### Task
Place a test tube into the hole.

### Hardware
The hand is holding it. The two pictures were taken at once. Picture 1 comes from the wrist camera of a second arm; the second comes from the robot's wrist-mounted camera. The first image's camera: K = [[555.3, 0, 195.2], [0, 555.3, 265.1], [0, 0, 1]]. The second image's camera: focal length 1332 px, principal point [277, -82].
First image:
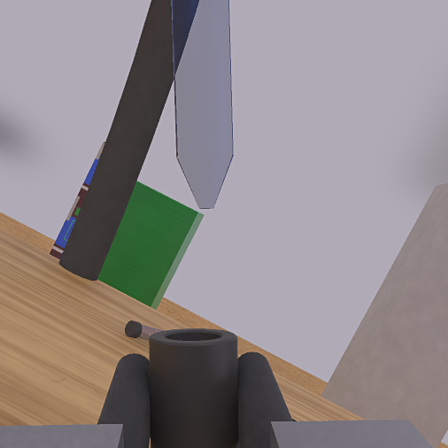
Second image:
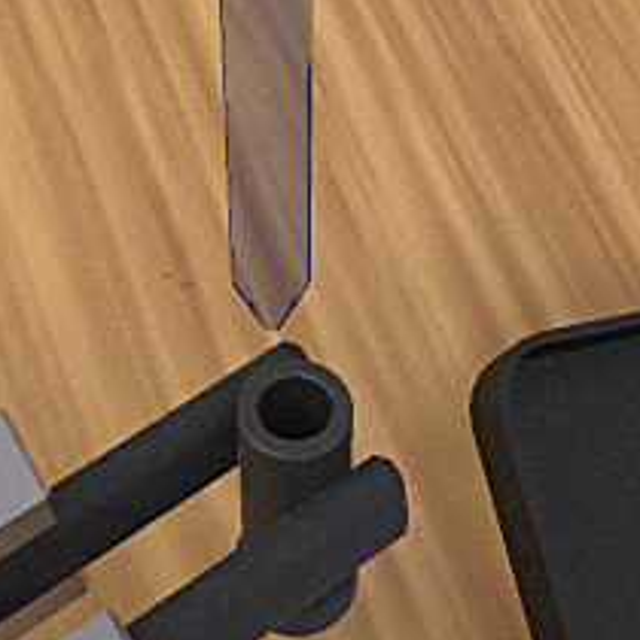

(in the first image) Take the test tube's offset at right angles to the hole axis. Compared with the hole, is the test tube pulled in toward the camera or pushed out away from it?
Pulled in
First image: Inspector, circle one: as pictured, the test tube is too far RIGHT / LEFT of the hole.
Right
